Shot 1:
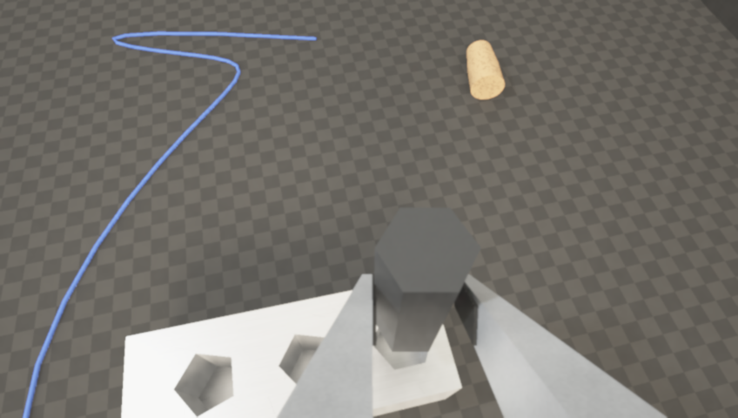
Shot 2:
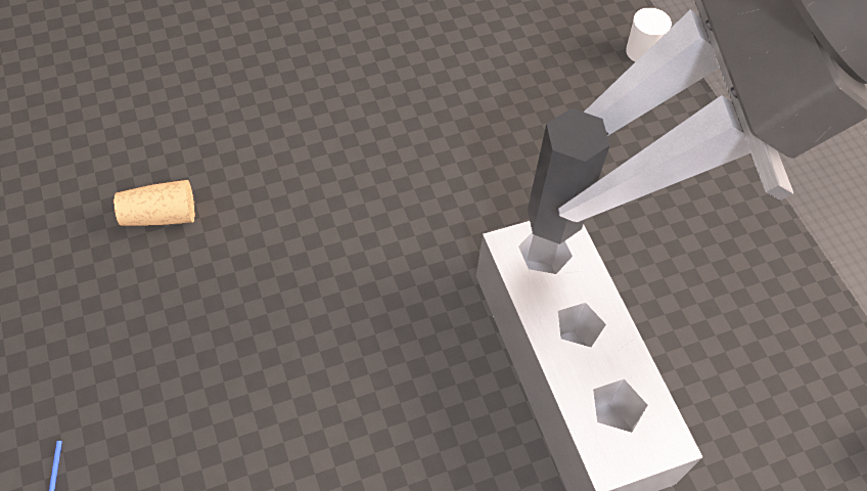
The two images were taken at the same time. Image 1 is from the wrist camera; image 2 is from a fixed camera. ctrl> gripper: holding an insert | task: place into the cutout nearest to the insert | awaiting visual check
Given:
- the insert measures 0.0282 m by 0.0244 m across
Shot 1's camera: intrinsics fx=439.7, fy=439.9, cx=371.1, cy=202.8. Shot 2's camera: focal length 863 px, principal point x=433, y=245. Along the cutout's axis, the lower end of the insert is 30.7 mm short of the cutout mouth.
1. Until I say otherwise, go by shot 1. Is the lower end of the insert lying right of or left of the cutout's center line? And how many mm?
0.0 mm
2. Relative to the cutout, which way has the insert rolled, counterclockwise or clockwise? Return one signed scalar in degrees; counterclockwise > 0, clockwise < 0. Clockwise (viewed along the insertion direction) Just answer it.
-12
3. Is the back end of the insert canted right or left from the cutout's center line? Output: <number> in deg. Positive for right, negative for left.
-1
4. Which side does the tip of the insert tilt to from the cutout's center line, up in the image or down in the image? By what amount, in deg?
down, 1°
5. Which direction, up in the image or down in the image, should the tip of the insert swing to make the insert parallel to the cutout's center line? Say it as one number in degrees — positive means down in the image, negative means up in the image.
-1
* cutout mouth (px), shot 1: x=403, y=338
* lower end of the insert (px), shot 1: x=409, y=320
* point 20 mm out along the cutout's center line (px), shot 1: x=406, y=327
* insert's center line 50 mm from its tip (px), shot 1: x=421, y=273
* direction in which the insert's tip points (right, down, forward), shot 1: [0.00, 0.51, 0.86]
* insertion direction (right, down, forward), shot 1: [-0.02, 0.49, 0.87]
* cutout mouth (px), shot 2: x=545, y=251
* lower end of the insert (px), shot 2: x=554, y=219
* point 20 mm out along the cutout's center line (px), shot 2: x=551, y=231
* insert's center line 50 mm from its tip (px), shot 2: x=570, y=159
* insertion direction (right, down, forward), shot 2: [-0.04, 0.51, 0.86]
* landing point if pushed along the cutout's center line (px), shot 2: x=545, y=251
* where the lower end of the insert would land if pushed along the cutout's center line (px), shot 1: x=403, y=337
